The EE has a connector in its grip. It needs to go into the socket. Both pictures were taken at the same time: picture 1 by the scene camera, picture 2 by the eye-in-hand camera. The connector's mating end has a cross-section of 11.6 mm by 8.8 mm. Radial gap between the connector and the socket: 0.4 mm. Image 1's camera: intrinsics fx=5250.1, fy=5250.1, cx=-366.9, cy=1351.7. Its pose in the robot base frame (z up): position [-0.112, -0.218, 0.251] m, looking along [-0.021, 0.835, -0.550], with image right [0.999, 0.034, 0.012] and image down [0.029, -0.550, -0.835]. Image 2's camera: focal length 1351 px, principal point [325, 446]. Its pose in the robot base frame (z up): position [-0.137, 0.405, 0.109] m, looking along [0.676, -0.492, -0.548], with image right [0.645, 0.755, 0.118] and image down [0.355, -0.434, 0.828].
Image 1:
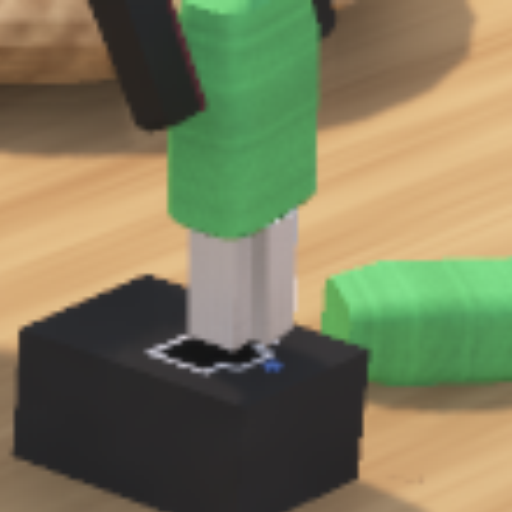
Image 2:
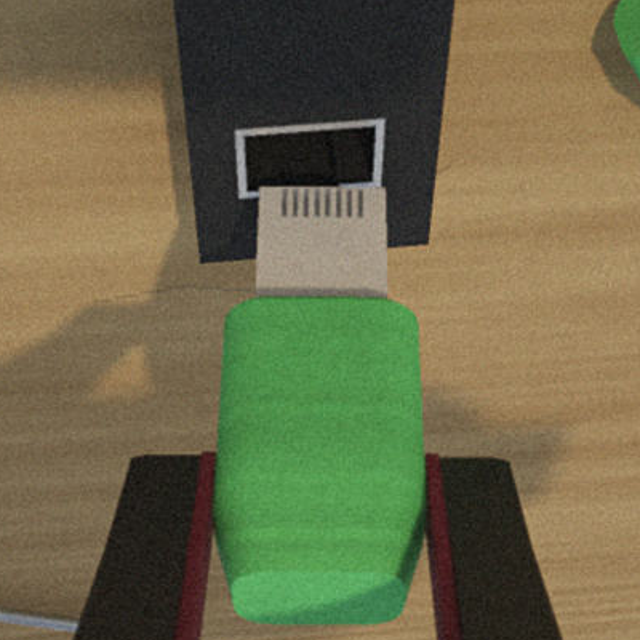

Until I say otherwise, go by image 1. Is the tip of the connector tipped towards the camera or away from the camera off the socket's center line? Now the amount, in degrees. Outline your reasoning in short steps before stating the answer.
If it were straight, the connector would be seen about 68° from end-on
It's seen about 62° from end-on
Its rear end leans 68 - 62 = 6° towards the camera, so its tip points away from the camera
=> Away, 6°
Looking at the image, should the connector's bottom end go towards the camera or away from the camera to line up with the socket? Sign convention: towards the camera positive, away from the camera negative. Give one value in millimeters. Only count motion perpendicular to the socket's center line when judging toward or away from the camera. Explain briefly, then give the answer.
Image 1: tip at [241, 325], socket at [212, 347]
Image 2: tip at [322, 210], socket at [310, 159]
Let g be the gap along the axis, d the offset away from image 1's camera, and s the offset to the right in image 1
s ≈ 3.2 mm
In image 1 it looks 2.7 mm out along the axis: 0.93 g + 0.38 d = 2.7
In image 2 it looks 0.4 mm across the axis (right is positive): 0.87 d + 0.49 s = 0.4
Solving: g = 3.5 mm, d = -1.3 mm
=> -1.3
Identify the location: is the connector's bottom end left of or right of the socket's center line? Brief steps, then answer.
Tip at [241, 325], socket at [212, 347]
Gap along the axis ≈ 3.4 mm
Pushed straight in, it lands at [239, 353]
Its miss has a component of 27.8 px right
Scale that way ≈ 8.74 px/mm
Offset = 27.8 / 8.74 = 3.2 mm
=> Right
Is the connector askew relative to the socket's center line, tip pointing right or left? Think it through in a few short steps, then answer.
Tip at [241, 325]
30 mm back along its center line: [243, 81]
If it were straight, that would be at [262, 71]
The difference has a component of 18.4 px left
At about 9.05 px/mm, that's 18.4 / 9.05 = 2.0 mm
Its rear end leans asin(2.0 / 30) = 4° that way, so its tip points right
=> Right
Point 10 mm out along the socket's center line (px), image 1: [218, 264]
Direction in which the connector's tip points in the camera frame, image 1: [0.07, 0.78, 0.62]
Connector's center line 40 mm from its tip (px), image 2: [319, 586]
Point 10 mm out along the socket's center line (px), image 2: [322, 238]
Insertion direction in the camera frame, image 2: [-0.12, -0.83, 0.55]
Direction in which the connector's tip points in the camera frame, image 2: [0.01, -0.84, 0.55]
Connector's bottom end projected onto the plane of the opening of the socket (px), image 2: [318, 184]
